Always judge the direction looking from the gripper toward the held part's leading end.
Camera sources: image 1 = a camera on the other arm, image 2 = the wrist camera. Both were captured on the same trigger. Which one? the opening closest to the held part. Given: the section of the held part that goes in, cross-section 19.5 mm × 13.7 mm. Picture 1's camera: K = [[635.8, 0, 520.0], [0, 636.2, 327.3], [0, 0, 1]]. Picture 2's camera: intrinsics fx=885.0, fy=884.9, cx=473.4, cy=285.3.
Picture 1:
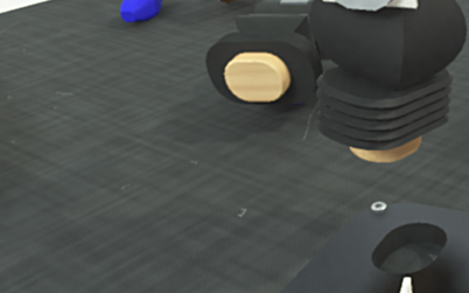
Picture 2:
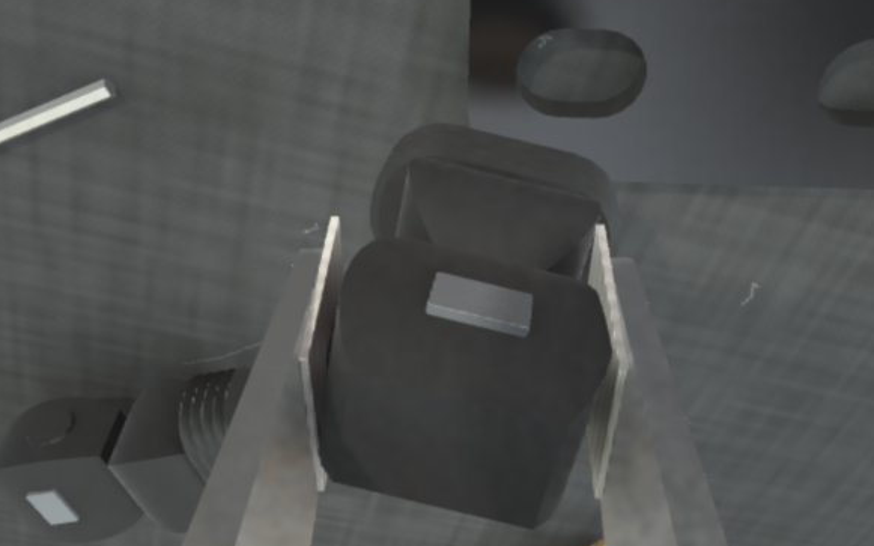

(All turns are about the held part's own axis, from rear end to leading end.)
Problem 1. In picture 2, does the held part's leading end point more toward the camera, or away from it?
Away
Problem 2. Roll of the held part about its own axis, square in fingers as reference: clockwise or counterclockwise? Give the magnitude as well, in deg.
10.3 degrees clockwise
